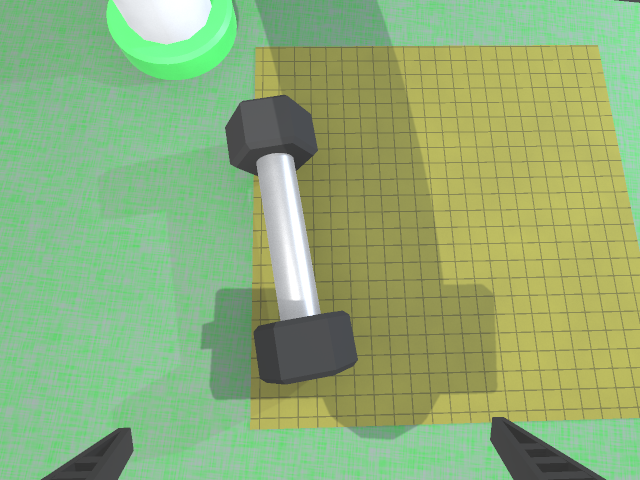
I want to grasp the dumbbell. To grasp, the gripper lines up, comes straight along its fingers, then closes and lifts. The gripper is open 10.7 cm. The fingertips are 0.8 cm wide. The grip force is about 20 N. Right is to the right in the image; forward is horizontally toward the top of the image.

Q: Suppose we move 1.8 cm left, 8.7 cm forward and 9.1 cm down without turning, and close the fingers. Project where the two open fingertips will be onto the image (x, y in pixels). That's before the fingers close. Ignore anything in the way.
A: (188, 227) and (374, 224)

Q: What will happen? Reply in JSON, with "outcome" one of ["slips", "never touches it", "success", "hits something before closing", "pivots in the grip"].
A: {"outcome": "never touches it"}
